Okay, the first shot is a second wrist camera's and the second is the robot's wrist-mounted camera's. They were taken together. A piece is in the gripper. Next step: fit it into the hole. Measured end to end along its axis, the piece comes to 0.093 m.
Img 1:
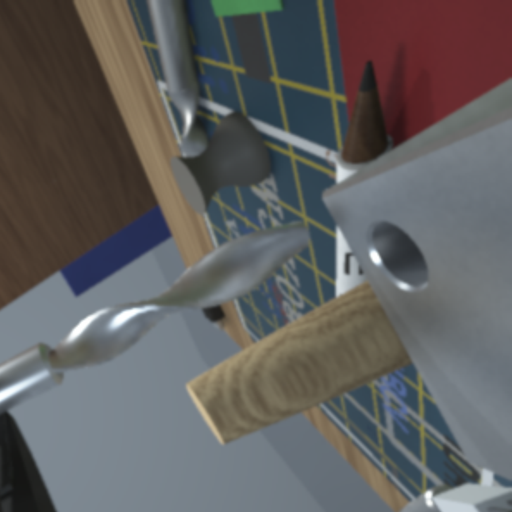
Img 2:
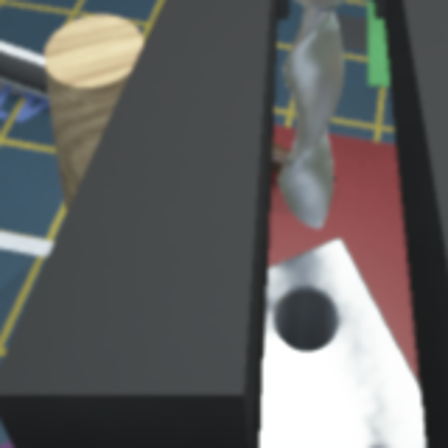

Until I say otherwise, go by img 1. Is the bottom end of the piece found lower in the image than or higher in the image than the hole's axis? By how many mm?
10.7 mm higher
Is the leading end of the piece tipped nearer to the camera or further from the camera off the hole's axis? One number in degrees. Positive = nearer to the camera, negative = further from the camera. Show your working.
If it were straight, the piece would be seen about 71° from end-on
It's seen about 77° from end-on
Its back end leans 77 - 71 = 6° further from the camera, so its leading end points nearer to the camera
Final answer: +6
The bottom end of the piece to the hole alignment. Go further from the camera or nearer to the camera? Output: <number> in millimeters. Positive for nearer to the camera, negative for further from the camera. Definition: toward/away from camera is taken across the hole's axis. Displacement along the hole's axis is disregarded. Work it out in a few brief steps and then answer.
Img 1: leading end at [301, 234], hole at [395, 256]
Img 2: leading end at [303, 208], hole at [306, 318]
Let g be the gap along the axis, d the offset away from img 1's camera, and s the offset downward in img 1
s ≈ -10.7 mm
In img 1 it looks 8.8 mm out along the axis: 0.92 g + 0.4 d + 0.02 s = 8.8
In img 2 it looks -2.6 mm across the axis (right is positive): -0.64 d - 0.77 s = -2.6
Solving: g = 2.4 mm, d = 16.9 mm
Final answer: +16.9
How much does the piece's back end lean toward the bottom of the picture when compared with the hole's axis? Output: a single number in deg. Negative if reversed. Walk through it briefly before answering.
Leading end at [301, 234]
50 mm back along its center line: [59, 358]
If it were straight, that would be at [63, 374]
The difference has a component of 16.6 px toward the top of the picture
At about 4.47 px/mm, that's 16.6 / 4.47 = 3.7 mm
Its back end leans asin(3.7 / 50) = 4° that way, so its leading end points toward the bottom of the picture
Final answer: -4
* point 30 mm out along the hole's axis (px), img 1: [199, 362]
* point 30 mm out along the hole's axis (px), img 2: [315, 220]
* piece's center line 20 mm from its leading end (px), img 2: [309, 132]
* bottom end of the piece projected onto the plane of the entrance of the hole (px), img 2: [303, 216]
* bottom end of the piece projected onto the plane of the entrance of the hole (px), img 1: [315, 226]
